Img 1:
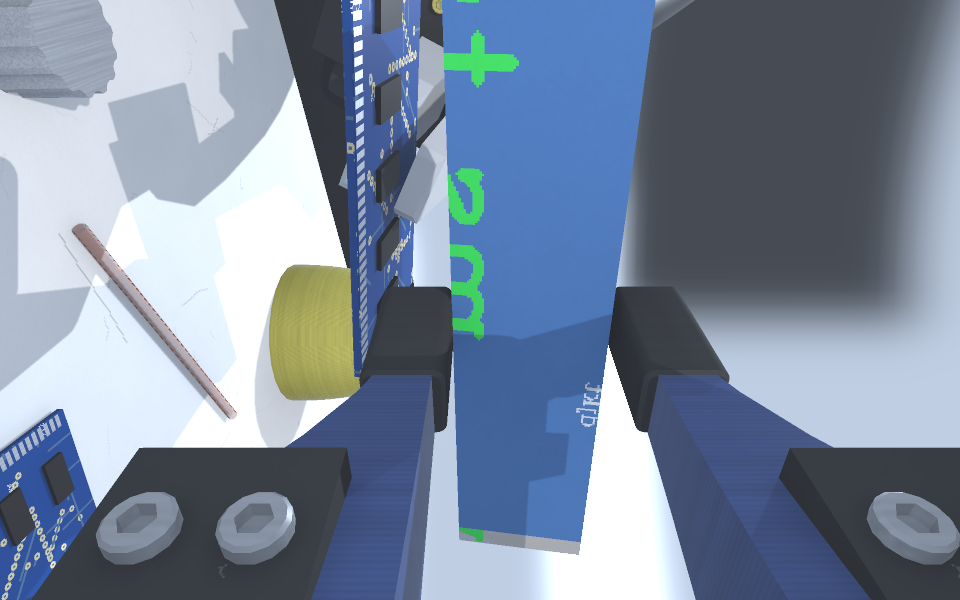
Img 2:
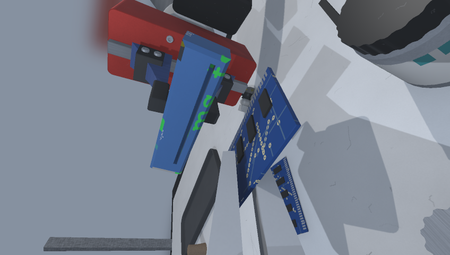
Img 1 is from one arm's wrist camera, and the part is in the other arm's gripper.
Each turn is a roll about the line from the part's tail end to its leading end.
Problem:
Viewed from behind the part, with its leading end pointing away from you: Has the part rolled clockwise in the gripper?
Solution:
Yes
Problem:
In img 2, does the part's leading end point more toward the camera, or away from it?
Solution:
Away
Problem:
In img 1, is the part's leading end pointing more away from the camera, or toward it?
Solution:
Toward
